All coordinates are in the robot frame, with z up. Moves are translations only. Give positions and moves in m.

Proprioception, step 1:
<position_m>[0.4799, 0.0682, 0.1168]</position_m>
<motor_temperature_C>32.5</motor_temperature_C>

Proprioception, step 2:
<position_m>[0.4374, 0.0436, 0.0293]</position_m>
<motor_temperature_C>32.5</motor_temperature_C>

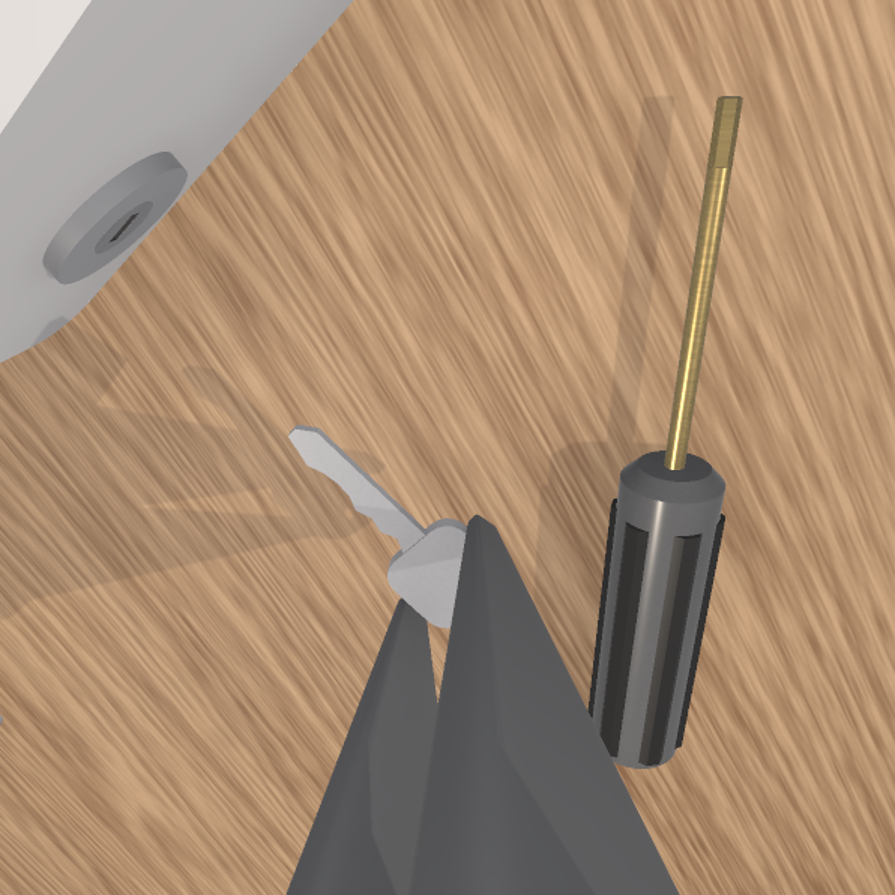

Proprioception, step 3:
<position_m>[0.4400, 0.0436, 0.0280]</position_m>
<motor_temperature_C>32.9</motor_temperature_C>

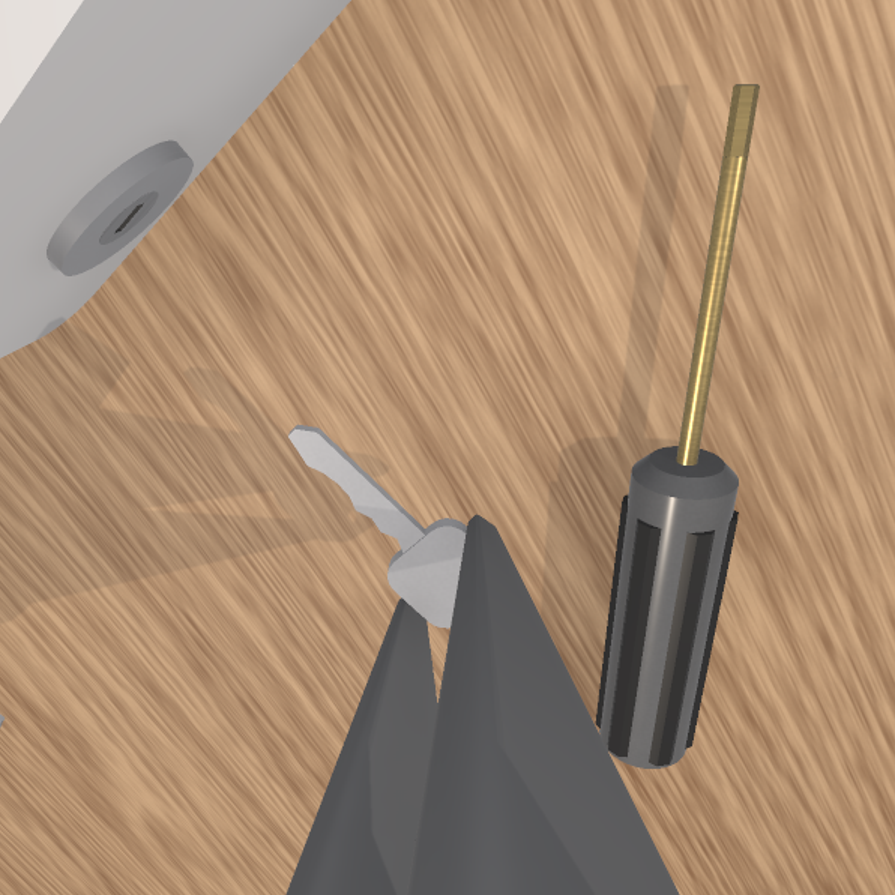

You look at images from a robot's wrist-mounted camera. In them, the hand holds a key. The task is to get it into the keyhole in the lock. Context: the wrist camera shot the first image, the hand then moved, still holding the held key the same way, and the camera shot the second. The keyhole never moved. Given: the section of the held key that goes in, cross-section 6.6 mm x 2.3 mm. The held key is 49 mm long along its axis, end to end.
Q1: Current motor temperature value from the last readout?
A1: 32.9 C
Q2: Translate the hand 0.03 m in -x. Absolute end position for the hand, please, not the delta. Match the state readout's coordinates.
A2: [0.4100, 0.0436, 0.0280]
